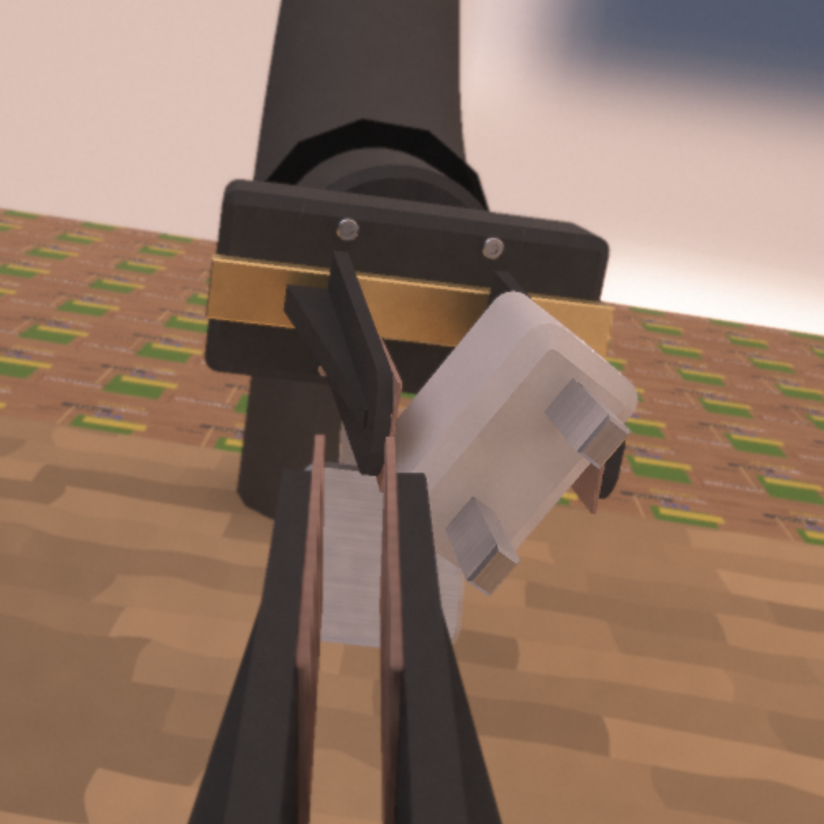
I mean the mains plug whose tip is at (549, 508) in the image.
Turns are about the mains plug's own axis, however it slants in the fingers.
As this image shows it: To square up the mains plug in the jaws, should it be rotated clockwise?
no
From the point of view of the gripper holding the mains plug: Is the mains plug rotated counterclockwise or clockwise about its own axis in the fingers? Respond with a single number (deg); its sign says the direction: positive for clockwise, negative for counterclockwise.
-30
